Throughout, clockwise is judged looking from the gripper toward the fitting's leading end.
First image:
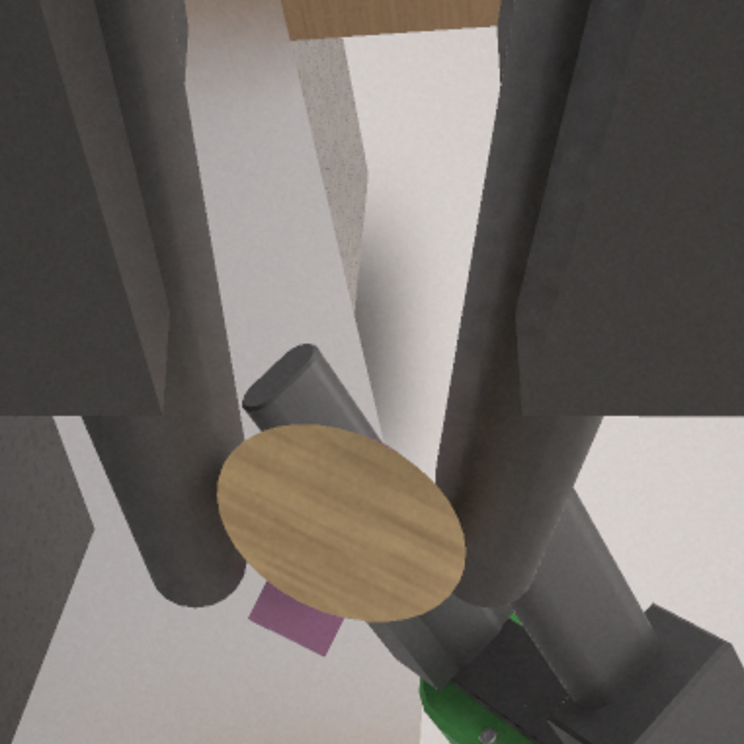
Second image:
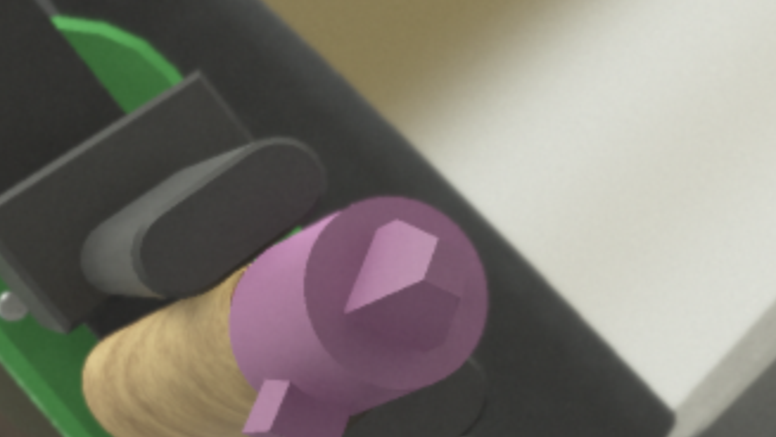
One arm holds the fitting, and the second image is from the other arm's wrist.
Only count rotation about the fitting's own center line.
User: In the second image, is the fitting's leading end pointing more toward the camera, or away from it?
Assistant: Toward
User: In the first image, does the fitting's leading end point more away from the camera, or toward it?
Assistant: Away
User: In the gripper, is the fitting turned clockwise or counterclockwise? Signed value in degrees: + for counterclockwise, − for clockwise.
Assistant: -26
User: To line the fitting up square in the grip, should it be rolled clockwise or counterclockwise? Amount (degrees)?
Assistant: Counterclockwise, 26 degrees
